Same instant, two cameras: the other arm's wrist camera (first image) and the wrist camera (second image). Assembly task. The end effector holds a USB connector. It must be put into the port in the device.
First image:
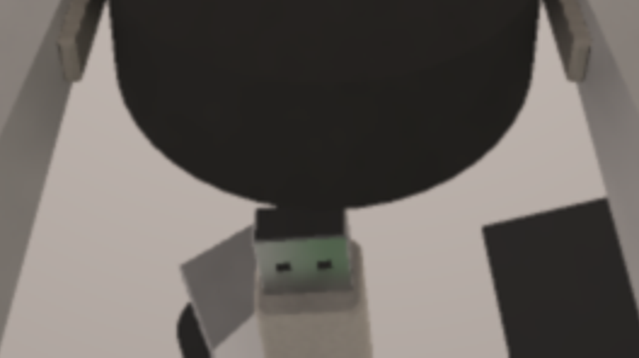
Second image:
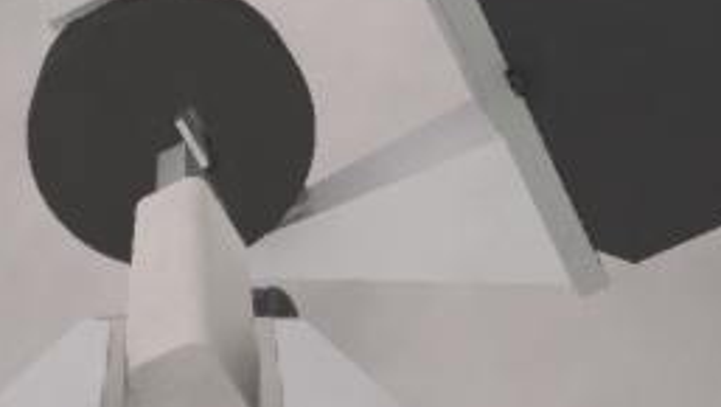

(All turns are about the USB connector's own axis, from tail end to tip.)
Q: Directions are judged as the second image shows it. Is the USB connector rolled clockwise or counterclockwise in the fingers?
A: counterclockwise

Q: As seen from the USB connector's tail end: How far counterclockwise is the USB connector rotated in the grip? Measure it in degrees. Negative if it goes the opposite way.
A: 28

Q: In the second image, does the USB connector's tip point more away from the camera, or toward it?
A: away
